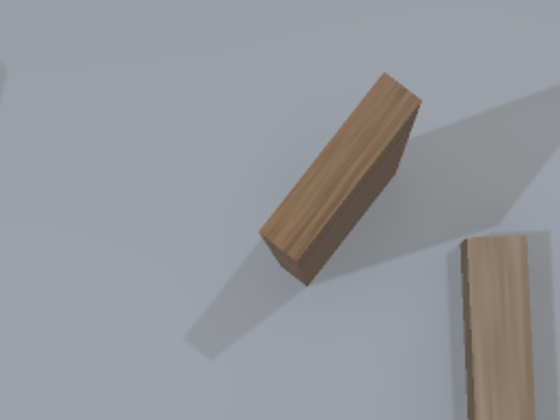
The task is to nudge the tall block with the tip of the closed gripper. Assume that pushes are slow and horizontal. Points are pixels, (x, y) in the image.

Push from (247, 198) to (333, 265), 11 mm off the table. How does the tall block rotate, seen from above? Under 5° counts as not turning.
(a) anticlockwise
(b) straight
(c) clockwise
a
